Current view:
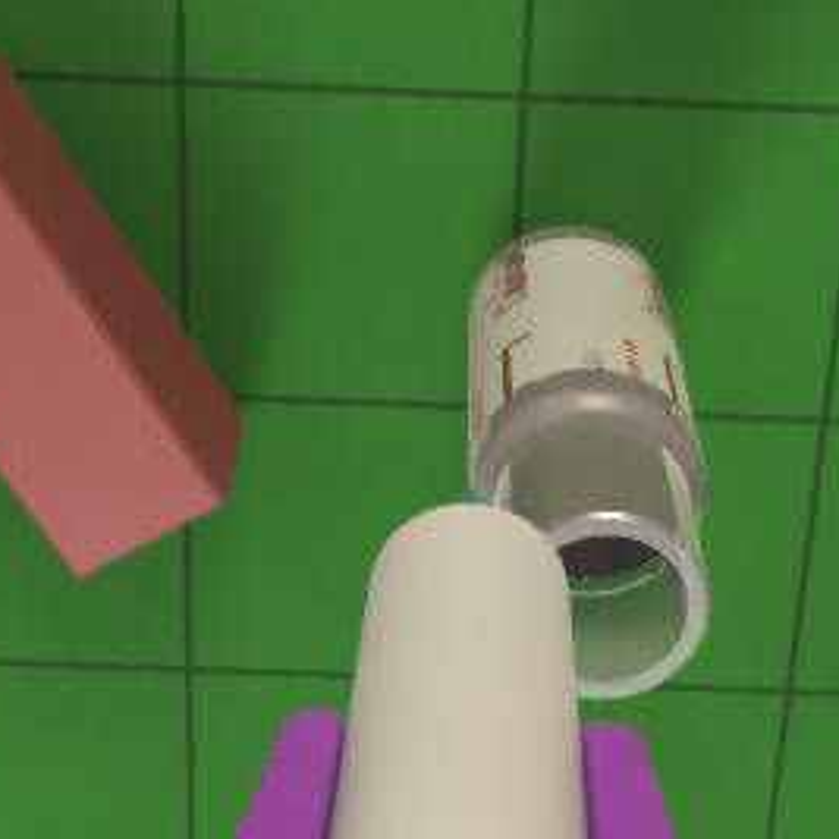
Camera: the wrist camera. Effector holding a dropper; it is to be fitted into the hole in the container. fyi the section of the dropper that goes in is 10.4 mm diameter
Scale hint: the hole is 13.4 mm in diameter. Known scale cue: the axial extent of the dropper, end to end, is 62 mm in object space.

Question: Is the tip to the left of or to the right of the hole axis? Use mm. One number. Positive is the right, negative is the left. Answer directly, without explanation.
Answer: -9
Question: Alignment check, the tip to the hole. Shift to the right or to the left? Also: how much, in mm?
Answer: Right, 9 mm
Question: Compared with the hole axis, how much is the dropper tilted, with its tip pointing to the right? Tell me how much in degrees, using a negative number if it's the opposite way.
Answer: 1
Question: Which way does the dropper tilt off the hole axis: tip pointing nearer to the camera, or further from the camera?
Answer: Further
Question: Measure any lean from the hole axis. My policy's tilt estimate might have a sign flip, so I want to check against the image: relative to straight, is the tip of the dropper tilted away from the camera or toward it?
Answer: The tip is tilted away from the camera.
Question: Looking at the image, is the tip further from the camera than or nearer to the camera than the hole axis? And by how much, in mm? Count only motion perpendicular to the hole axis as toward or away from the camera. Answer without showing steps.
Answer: Nearer, 15 mm
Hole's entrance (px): [604, 609]
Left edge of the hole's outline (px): [520, 615]
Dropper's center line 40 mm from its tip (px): [461, 762]
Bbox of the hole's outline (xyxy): [520, 535, 687, 681]
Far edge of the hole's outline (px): [608, 681]
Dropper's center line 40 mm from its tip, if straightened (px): [477, 834]
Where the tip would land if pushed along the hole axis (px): [471, 453]
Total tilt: 7°
